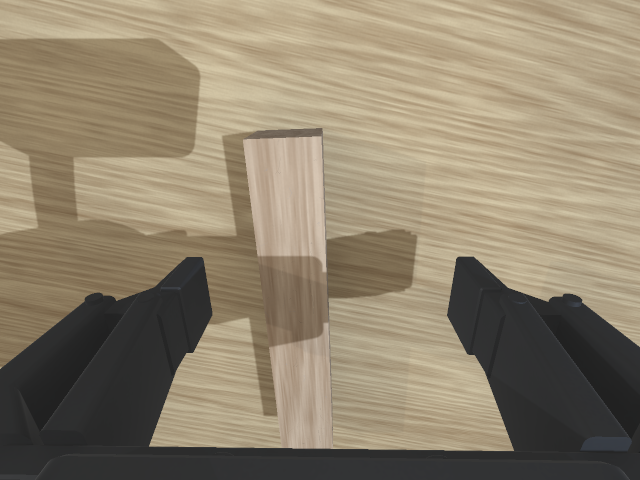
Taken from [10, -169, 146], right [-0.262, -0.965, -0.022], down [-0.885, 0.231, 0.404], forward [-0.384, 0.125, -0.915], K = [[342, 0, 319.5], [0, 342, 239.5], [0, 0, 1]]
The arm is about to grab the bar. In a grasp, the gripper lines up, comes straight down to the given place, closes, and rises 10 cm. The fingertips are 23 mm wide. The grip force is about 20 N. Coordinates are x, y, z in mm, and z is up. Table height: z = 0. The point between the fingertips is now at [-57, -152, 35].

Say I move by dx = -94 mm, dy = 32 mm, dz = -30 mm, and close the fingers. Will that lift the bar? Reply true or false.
true

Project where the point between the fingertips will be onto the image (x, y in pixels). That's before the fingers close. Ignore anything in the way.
[315, 406]

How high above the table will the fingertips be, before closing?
5 mm

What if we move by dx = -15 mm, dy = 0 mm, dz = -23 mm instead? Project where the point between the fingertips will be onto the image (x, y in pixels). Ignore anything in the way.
[336, 286]

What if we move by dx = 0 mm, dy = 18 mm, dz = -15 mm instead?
[287, 277]

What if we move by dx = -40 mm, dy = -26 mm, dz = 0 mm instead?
[414, 354]

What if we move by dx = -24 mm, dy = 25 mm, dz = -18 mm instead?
[288, 321]
